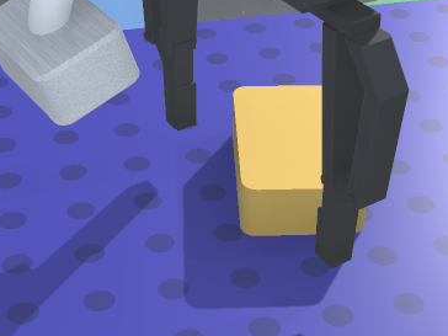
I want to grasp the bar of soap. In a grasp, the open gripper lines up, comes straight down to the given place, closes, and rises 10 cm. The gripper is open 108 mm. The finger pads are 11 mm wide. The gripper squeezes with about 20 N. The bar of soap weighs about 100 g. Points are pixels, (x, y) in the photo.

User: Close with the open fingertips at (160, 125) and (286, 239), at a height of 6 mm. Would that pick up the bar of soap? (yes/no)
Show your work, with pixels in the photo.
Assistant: Way in: clear.
The fingers overlap it by 20 mm from their tips.
They meet a corner or a slope.
That's too steep for friction to hold.
Answer: no
